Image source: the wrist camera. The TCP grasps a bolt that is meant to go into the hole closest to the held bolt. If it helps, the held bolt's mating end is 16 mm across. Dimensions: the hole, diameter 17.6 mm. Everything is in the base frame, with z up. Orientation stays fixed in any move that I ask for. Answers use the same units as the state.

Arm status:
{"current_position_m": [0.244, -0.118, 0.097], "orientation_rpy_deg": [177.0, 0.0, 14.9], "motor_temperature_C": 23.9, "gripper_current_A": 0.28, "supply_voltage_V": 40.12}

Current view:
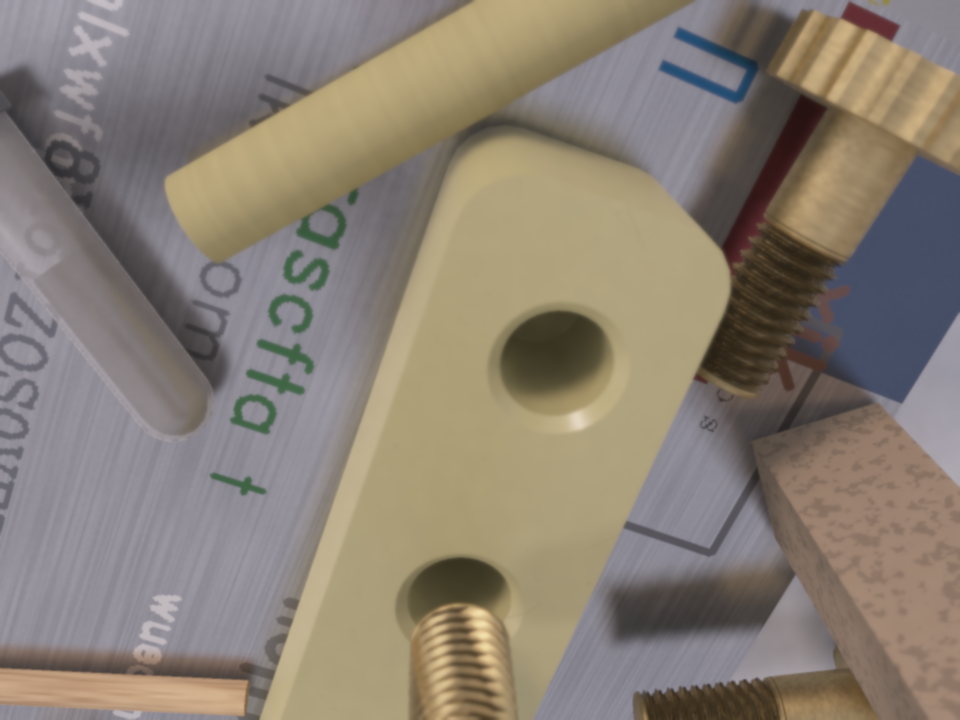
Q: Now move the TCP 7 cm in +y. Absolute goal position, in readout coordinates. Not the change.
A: [0.244, -0.048, 0.097]

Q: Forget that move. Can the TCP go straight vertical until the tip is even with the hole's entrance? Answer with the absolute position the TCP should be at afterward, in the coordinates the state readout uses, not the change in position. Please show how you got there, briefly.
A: Now at [0.244, -0.118, 0.097]
Move by [0.000, 0.000, -0.009]
x: 0.244 + 0.000 = 0.244
y: -0.118 + 0.000 = -0.118
z: 0.097 - 0.009 = 0.088
So: [0.244, -0.118, 0.088]
